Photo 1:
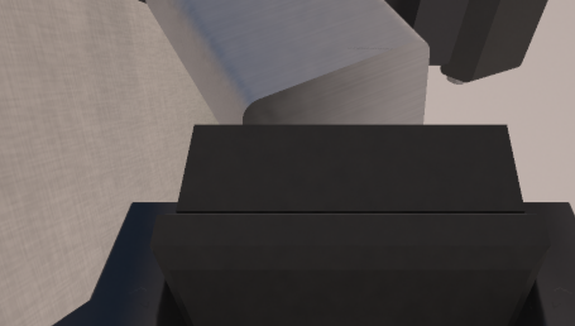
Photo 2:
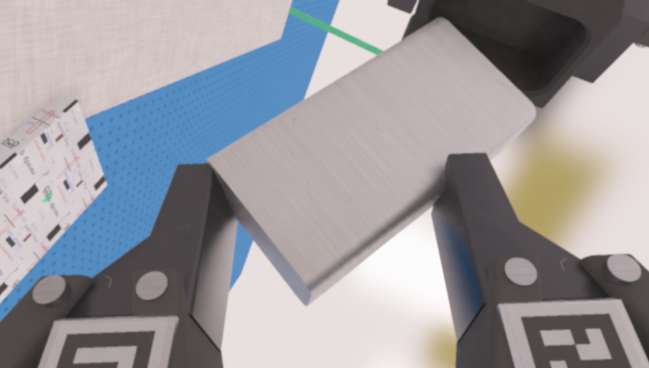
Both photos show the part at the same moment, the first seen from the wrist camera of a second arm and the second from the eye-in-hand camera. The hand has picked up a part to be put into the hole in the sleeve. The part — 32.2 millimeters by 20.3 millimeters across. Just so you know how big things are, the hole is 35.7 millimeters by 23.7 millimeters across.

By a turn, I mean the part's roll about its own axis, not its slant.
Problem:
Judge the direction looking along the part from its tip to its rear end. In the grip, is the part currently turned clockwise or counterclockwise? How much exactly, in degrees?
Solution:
12 degrees counterclockwise
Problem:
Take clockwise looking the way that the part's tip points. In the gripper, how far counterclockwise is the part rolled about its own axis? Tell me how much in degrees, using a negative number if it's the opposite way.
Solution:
-12
